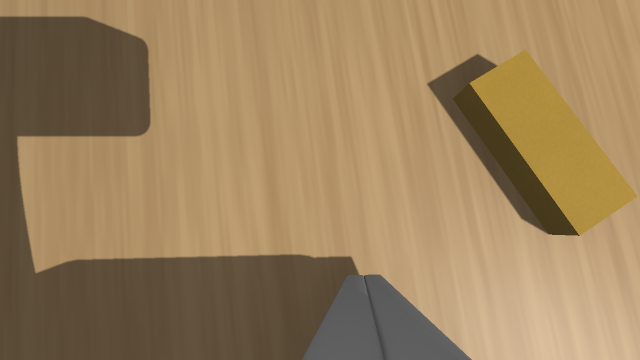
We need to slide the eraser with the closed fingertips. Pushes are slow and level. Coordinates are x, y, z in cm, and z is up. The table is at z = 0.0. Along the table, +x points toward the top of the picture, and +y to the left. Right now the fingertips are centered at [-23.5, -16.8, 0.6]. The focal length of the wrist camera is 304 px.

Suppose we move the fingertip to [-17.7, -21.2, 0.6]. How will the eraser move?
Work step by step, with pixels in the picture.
The push goes from [362, 286] to [497, 94].
In the picture, it goes mostly up.
The center of mass is at [537, 143].
The push's line passes left of the center of mass.
Pushing up, left of the center of mass, turns it clockwise.
Answer: It slides, and turns clockwise by about 25° (seen from above).

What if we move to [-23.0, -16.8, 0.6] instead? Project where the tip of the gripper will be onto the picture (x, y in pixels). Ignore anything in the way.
[362, 270]

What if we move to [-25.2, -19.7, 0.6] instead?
[468, 351]

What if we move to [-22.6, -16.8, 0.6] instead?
[361, 253]

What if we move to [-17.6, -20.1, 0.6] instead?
[463, 91]
